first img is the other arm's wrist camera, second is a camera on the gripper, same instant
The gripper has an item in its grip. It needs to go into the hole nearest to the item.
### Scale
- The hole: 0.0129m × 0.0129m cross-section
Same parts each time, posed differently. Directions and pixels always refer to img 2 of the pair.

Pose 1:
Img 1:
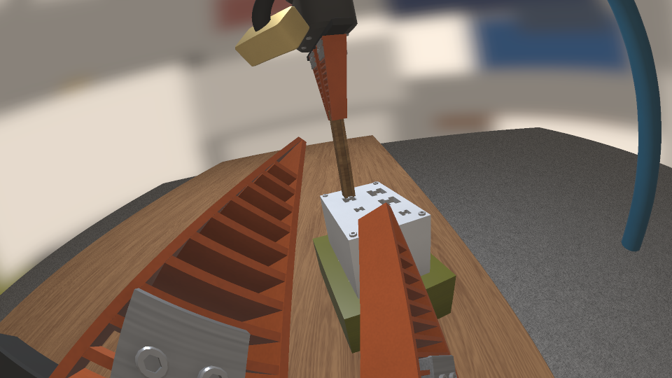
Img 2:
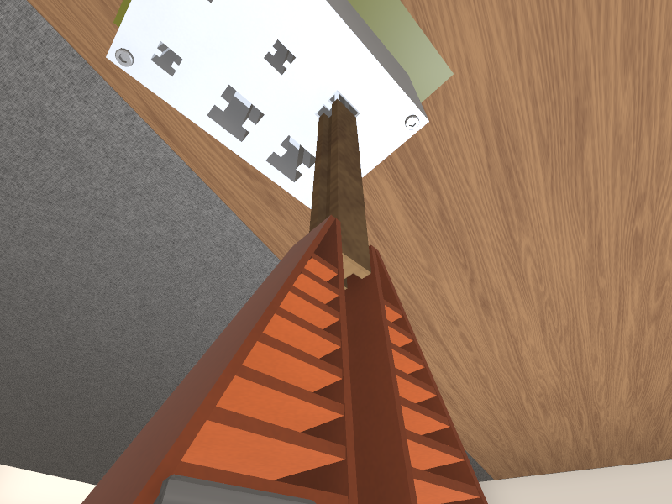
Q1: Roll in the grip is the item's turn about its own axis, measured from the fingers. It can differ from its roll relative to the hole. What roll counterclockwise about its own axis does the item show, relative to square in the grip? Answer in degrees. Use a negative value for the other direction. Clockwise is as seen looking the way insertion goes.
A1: 0
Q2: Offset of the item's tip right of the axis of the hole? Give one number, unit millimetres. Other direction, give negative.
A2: 0.0
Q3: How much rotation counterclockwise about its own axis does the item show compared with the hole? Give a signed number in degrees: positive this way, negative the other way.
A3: 0
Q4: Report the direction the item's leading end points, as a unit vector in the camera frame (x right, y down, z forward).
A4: [0.00, -0.70, 0.71]

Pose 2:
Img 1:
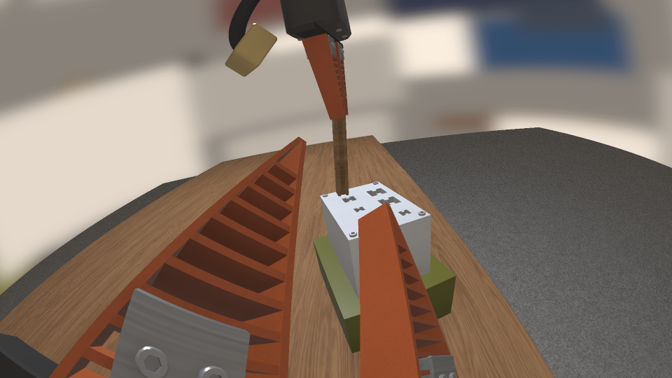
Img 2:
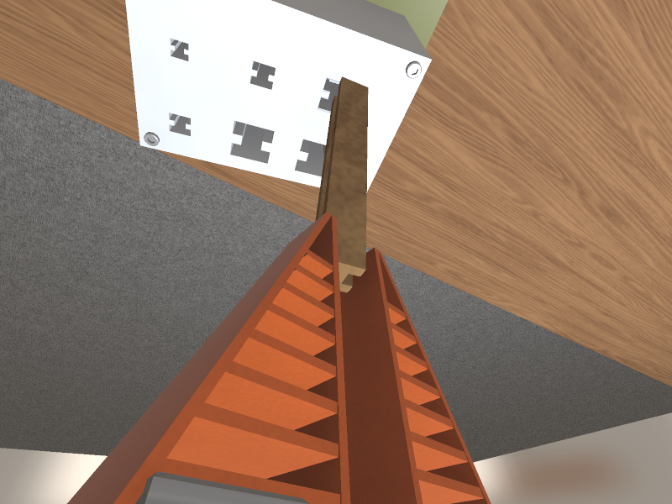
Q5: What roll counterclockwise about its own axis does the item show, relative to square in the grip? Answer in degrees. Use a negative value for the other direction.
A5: 23
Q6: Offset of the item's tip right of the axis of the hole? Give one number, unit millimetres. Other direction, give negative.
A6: 5.8
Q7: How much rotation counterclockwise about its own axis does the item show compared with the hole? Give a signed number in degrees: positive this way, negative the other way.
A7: -2
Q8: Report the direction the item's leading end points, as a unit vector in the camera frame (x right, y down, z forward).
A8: [0.06, -0.78, 0.62]

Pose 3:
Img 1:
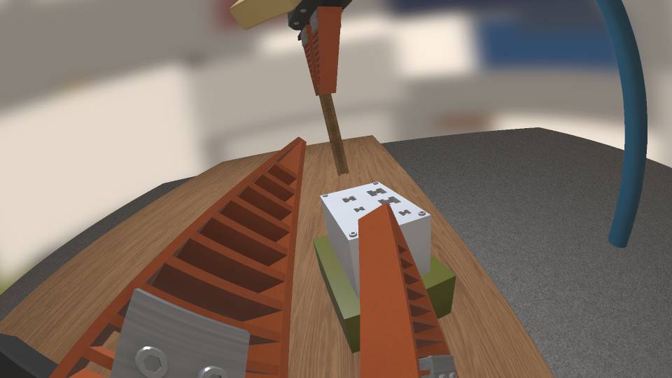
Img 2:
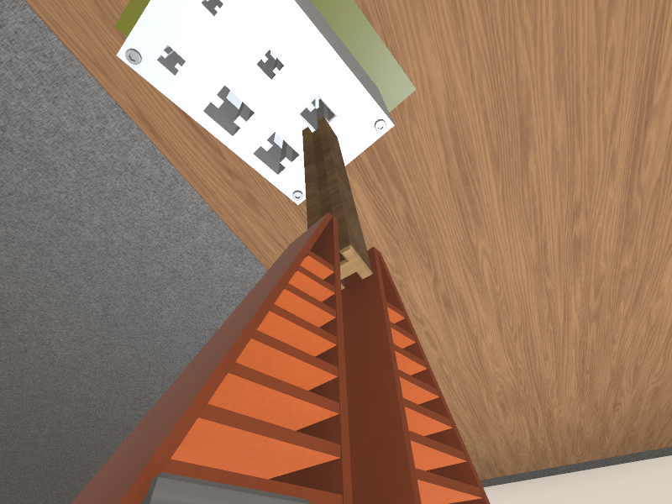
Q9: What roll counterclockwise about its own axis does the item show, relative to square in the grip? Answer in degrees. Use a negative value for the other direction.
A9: -14
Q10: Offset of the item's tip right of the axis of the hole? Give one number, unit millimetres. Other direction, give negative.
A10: 0.8
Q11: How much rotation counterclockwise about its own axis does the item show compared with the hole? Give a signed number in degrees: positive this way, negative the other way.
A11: -11
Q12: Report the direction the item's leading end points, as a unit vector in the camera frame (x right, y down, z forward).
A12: [-0.10, -0.63, 0.77]

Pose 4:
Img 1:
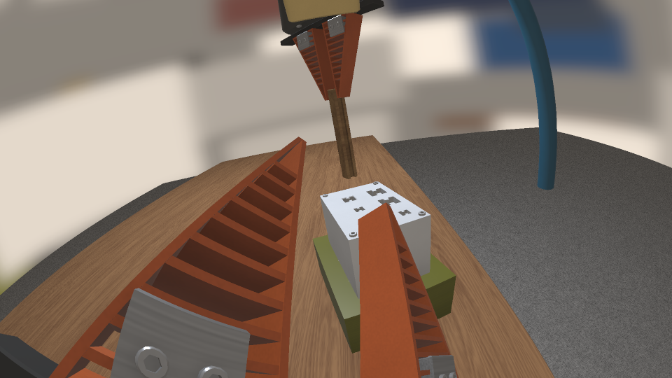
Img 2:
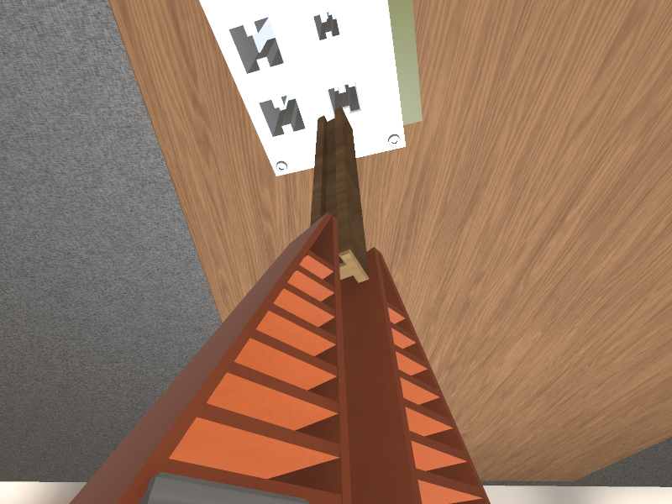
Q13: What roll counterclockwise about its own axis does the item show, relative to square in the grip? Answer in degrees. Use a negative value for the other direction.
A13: -19
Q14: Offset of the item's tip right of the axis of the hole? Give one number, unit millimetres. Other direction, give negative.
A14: -4.3
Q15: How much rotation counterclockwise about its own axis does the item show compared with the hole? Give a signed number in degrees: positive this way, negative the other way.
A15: 13
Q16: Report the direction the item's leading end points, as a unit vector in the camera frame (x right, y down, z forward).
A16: [-0.01, -0.68, 0.74]
